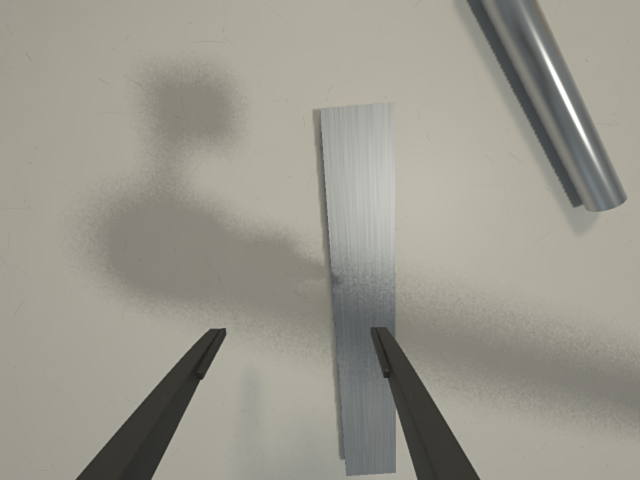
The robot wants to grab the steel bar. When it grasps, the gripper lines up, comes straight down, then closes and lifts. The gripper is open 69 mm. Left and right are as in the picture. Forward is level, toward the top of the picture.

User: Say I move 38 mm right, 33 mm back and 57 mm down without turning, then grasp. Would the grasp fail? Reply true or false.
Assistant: false
